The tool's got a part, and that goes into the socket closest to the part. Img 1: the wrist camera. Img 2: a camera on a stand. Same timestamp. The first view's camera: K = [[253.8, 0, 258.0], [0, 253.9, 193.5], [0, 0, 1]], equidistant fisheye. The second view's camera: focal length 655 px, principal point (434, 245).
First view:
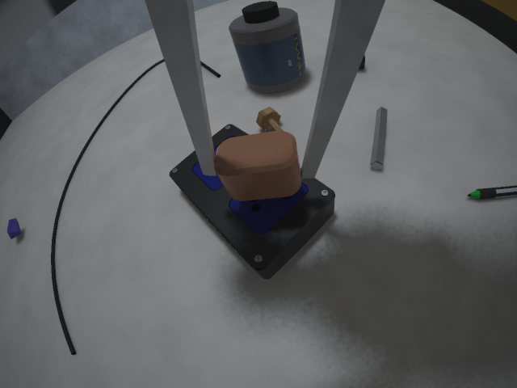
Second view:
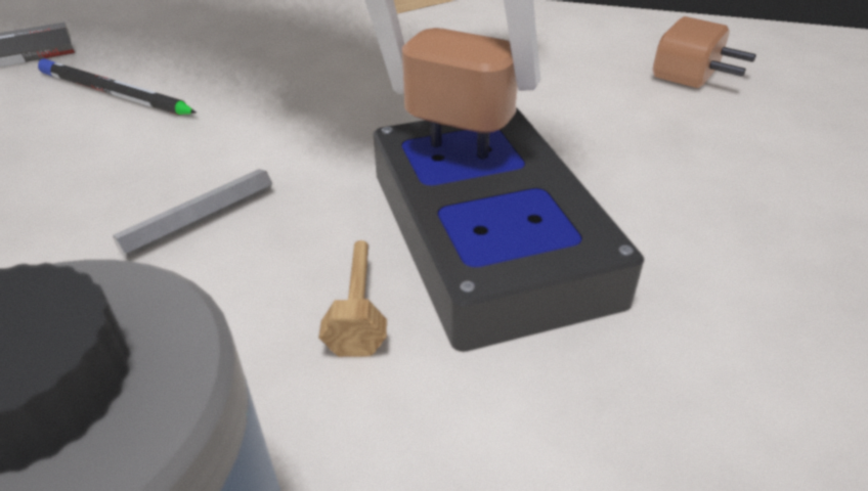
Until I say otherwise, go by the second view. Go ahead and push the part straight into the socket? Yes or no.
No. Roll the part 44° counterclockwise, as seen from its top. Move the part 0.0011 m right and 0.0013 m toward the camera. Then slide it straight in.
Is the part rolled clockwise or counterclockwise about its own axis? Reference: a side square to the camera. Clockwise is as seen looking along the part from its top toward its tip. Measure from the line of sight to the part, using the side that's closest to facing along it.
clockwise
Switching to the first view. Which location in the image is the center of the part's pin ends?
(270, 197)
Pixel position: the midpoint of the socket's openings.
(267, 196)
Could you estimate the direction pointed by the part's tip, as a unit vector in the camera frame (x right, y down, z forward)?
[0.22, 0.53, 0.82]
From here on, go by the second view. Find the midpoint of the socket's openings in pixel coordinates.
(462, 153)
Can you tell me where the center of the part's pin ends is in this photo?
(459, 151)
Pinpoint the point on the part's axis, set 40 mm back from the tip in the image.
(460, 49)
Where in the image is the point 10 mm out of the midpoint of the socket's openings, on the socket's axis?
(462, 130)
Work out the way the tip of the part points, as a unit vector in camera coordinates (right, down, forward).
[0.01, 0.76, 0.65]
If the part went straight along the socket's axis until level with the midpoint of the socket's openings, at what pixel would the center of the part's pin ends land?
(459, 151)
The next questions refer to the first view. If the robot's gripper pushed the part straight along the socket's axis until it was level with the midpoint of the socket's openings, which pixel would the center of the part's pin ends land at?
(270, 197)
